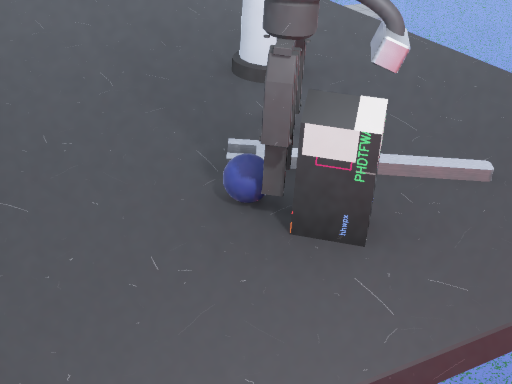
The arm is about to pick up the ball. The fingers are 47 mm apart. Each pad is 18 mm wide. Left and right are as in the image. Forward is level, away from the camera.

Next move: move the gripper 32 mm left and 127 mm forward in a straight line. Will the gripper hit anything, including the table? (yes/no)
yes
